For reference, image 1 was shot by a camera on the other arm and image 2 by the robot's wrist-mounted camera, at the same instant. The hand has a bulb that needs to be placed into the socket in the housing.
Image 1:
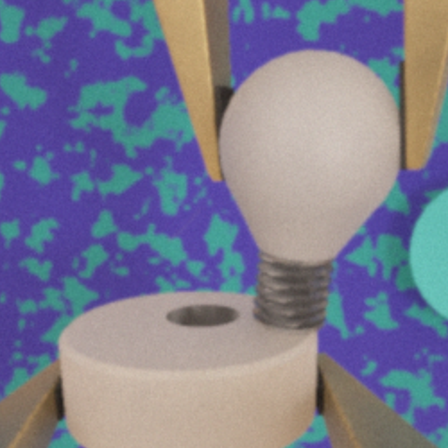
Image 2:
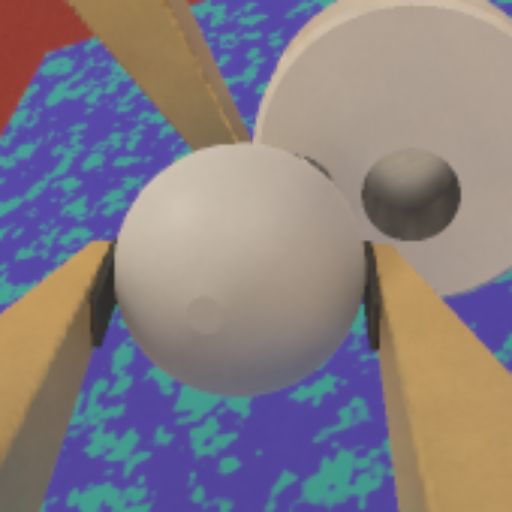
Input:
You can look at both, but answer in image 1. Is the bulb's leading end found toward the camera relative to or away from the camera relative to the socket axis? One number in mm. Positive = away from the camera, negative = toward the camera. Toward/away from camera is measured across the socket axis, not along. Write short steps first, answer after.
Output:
Image 1: leading end at (288, 320), socket at (203, 315)
Image 2: leading end at (294, 196), socket at (411, 195)
Let g be the gap along the axis, d the offset away from image 1's camera, and s the offset to the right in image 1
s ≈ 16.2 mm
In image 1 it looks -1.3 mm out along the axis: 0.95 g + 0.3 d - 0.02 s = -1.3
In image 2 it looks -1.3 mm out along the axis: 0.34 g + 0.91 d + 0.26 s = -1.3
Solving: g = 1.0 mm, d = -6.4 mm
Final answer: -6.4
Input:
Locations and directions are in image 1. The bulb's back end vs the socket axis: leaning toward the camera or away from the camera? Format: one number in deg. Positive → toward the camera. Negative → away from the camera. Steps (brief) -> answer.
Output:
If it were straight, the bulb would be seen about 72° from end-on
It's seen about 66° from end-on
Its back end leans 72 - 66 = 6° toward the camera, so its leading end points away from the camera
Final answer: 6
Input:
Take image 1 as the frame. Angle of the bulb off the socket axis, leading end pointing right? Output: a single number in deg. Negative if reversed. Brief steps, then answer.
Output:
Leading end at (288, 320)
30 mm back along its center line: (308, 157)
If it were straight, that would be at (290, 154)
The difference has a component of 16.2 px right
At about 5.9 px/mm, that's 16.2 / 5.9 = 2.7 mm
Its back end leans asin(2.7 / 30) = 5° that way, so its leading end points left
Final answer: -5
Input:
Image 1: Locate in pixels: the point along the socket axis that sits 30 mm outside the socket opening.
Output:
(199, 159)
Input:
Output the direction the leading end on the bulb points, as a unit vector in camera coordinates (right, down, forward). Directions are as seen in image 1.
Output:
[-0.07, 0.93, 0.37]
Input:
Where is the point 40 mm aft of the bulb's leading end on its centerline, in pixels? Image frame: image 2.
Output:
(222, 293)
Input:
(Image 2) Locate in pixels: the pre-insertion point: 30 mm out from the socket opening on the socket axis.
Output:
(419, 278)
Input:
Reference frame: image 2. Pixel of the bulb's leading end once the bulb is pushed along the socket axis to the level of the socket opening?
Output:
(294, 194)
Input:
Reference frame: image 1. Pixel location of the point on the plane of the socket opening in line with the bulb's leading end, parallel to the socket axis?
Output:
(288, 325)
